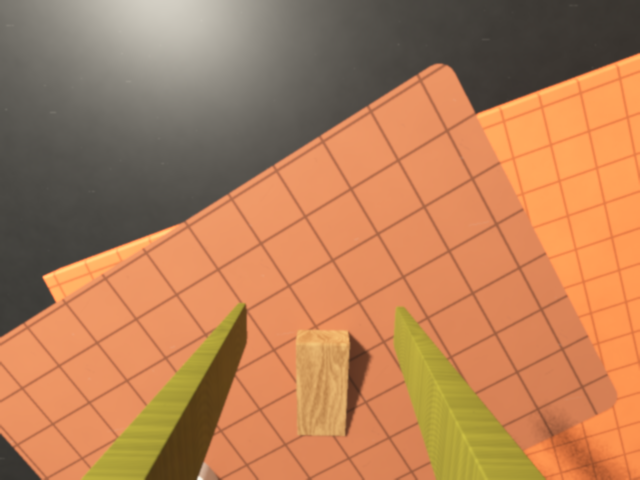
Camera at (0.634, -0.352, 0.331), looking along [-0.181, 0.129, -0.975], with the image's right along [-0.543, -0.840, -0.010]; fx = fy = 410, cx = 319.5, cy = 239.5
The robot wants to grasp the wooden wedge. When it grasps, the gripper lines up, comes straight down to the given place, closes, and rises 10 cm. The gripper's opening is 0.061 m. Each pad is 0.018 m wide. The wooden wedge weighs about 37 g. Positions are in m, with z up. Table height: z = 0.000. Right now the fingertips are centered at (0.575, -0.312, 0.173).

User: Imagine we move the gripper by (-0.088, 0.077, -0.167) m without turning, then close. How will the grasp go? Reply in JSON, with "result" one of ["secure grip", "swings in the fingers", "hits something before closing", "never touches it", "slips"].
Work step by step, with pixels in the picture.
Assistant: Open fingertips: (267, 365) and (337, 366)
Their height above the table: 0.006 m
Way in: a finger hits the wooden wedge at (338, 367).
Answer: {"result": "hits something before closing"}

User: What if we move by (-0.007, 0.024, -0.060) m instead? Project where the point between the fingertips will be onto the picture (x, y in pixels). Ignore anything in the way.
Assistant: (291, 309)

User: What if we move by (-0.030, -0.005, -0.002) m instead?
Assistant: (368, 370)
